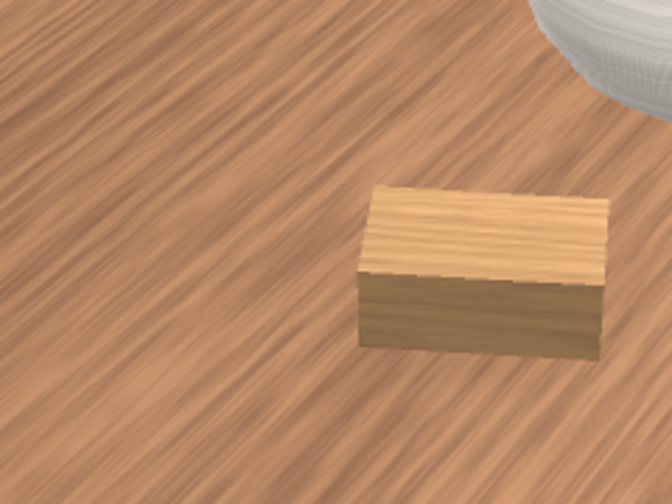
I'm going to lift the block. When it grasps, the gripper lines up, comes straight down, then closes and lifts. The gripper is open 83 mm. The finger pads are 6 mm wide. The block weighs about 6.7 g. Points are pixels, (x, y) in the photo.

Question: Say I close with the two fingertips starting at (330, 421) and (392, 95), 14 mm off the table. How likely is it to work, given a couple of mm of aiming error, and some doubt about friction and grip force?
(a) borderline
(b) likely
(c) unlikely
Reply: a
